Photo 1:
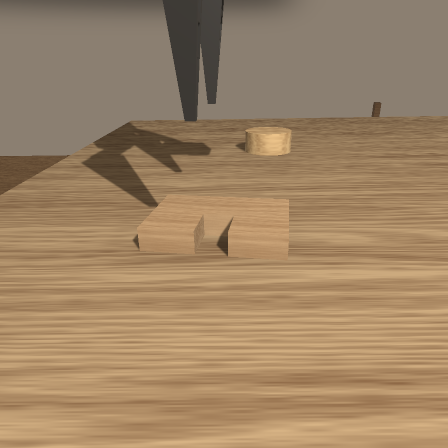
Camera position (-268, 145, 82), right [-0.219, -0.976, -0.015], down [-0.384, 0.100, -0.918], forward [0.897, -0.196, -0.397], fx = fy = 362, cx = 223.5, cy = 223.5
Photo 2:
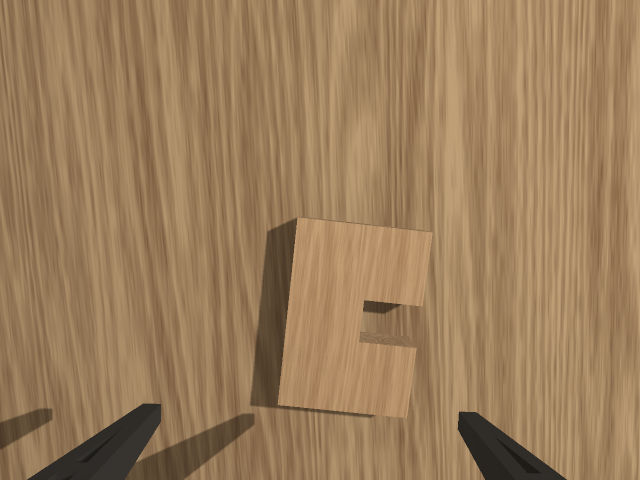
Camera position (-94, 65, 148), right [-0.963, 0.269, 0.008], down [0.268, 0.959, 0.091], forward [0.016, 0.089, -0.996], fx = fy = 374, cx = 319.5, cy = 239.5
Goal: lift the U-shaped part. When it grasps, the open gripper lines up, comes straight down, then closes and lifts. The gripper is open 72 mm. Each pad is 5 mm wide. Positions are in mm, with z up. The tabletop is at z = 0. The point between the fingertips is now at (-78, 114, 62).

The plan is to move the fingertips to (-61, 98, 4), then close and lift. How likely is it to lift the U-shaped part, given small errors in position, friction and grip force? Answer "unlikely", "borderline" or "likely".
unlikely

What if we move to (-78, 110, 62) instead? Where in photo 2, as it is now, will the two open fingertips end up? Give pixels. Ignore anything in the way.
(156, 398) and (454, 406)

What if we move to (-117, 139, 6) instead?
(334, 367) and (515, 372)

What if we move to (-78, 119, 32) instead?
(204, 377) and (427, 383)

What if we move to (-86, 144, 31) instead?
(250, 441) and (468, 446)
